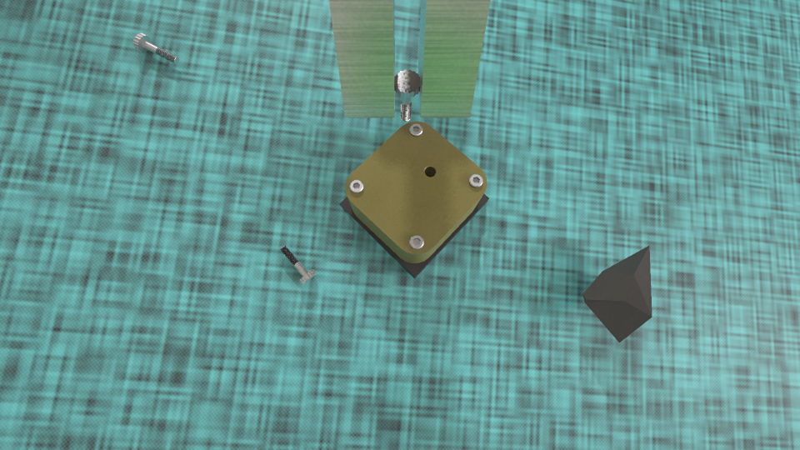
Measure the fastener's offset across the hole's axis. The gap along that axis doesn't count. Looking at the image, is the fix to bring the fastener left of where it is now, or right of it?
The fix is to bring it right.
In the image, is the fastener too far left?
Yes
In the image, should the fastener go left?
No
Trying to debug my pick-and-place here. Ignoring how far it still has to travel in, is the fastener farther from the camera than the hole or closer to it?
Farther
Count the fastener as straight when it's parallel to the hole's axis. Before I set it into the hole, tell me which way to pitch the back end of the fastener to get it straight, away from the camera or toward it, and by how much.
Toward the camera by 2.2°
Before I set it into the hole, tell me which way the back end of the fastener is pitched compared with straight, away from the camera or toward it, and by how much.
Away from the camera by 2.2°
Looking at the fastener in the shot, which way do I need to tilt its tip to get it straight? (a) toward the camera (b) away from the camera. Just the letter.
b
